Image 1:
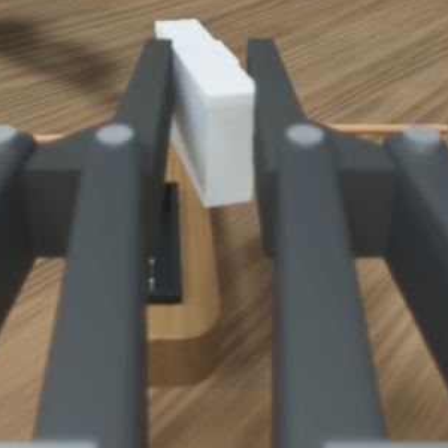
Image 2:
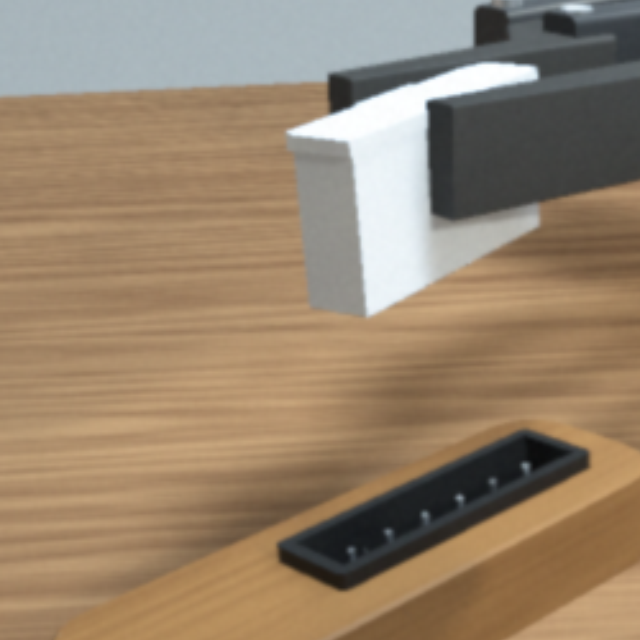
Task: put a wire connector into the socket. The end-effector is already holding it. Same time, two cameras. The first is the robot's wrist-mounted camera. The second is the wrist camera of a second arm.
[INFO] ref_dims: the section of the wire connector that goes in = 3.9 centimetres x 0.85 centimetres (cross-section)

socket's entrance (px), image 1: (152, 231)
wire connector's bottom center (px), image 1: (198, 152)
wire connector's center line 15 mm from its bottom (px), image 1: (200, 83)
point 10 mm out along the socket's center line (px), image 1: (152, 193)
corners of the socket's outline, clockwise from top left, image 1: (136, 185), (171, 184), (173, 289), (128, 290)
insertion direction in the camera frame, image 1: [-0.03, 0.93, 0.37]
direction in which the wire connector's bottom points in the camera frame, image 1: [-0.03, 0.93, 0.37]
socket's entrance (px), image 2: (441, 495)
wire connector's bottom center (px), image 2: (431, 265)
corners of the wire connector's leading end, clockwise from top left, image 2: (309, 309), (486, 220), (539, 227), (367, 319)
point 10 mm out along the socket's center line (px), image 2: (435, 421)
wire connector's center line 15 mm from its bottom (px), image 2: (423, 150)
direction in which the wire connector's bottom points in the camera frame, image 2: [0.03, 0.92, 0.38]
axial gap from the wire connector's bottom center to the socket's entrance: 26 mm
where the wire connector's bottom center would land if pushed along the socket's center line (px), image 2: (445, 450)
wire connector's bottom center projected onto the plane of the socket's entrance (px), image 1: (195, 257)

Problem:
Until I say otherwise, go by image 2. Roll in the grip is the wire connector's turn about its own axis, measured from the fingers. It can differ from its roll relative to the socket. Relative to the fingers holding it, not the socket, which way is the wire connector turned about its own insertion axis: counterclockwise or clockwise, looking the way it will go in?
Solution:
Counterclockwise

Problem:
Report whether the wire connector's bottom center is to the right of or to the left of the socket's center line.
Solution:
right

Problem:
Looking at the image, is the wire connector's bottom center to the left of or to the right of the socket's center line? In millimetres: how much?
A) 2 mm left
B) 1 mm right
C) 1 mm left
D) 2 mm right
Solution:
B

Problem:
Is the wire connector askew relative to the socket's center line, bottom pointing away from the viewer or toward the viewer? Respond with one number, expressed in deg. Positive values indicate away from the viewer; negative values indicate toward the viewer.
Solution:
0

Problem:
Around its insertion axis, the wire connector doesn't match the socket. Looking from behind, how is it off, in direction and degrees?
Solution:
Counter-clockwise by 13°

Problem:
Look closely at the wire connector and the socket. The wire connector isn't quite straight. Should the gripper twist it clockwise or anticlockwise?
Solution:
clockwise

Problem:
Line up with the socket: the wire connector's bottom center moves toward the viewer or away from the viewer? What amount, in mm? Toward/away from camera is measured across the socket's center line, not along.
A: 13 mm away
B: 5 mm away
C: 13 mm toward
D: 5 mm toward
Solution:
C

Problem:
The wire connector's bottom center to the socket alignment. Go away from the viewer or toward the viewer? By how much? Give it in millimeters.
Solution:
toward, 13 mm

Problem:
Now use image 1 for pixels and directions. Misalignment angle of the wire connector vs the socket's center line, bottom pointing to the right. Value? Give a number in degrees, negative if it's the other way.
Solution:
0

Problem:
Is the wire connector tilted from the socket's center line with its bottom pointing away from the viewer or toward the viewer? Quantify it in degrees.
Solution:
0°

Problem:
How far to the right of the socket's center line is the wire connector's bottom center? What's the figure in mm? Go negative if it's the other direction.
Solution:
+10

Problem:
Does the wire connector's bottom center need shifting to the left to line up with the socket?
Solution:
yes
